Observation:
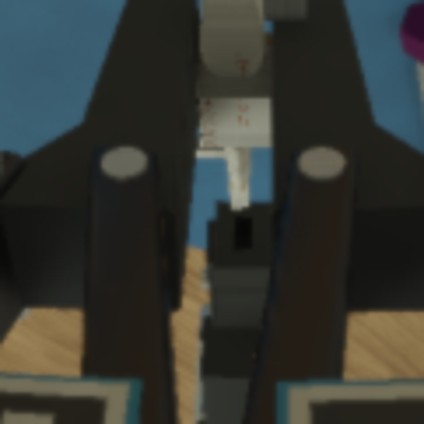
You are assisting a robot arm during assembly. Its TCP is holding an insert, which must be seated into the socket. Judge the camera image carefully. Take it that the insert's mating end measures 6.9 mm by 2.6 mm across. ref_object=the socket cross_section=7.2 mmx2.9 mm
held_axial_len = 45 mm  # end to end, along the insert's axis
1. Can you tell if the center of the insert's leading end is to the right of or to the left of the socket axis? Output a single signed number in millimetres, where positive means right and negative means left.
-0.1
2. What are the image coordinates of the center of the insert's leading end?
(240, 193)
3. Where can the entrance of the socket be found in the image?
(242, 232)
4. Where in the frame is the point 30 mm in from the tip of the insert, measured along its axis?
(234, 56)
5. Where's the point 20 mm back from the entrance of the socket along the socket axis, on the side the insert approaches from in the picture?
(239, 155)
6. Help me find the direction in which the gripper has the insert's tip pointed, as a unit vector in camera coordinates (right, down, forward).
[0.03, 0.77, 0.64]
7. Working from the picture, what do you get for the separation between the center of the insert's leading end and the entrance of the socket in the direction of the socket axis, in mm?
10.5 mm
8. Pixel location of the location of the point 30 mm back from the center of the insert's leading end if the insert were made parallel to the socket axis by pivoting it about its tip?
(234, 56)
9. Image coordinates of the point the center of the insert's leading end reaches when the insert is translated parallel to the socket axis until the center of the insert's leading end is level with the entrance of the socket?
(242, 232)
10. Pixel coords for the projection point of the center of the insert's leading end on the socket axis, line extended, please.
(241, 193)
